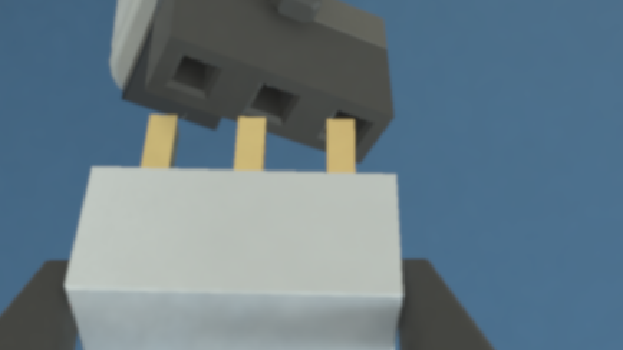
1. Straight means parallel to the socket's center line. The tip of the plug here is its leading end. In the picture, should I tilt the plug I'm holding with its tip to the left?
Yes
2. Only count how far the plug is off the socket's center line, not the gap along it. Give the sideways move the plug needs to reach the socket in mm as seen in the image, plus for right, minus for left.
+2.6 mm
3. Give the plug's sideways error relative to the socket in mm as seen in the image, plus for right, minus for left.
-2.6 mm
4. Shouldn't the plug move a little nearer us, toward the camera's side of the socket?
No
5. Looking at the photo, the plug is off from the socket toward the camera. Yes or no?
Yes
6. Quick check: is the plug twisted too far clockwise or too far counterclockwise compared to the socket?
counterclockwise
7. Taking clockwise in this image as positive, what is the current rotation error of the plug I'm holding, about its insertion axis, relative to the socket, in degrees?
-25°
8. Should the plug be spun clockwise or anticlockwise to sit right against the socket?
clockwise
